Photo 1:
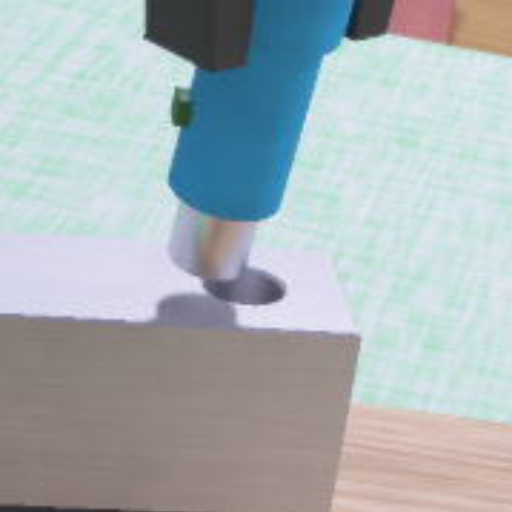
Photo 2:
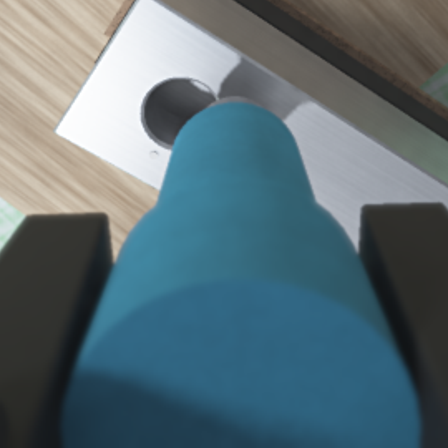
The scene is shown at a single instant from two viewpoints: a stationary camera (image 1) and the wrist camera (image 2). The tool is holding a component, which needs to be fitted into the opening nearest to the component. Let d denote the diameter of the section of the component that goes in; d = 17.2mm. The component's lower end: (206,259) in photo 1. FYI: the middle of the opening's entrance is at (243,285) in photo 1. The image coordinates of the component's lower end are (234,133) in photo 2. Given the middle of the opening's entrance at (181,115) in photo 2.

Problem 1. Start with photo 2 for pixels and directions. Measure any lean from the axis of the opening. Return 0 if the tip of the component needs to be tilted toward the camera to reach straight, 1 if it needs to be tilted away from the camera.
0
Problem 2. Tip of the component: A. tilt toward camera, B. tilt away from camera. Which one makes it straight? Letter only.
A
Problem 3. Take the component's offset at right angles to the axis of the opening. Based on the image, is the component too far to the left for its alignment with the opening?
No
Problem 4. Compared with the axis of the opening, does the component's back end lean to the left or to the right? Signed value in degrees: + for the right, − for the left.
-1
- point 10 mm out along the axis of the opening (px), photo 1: (250,242)
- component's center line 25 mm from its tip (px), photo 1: (234,155)
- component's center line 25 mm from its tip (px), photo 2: (235,183)
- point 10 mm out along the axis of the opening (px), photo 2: (178,136)
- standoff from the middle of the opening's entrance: 9 mm
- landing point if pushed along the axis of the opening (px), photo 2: (234,115)
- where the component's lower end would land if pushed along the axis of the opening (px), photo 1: (201,296)
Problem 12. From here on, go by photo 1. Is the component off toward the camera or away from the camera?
toward the camera
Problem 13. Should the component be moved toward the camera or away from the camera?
away from the camera
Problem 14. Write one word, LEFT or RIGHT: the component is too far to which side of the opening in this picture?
LEFT
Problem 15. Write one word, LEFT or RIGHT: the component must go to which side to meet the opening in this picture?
RIGHT
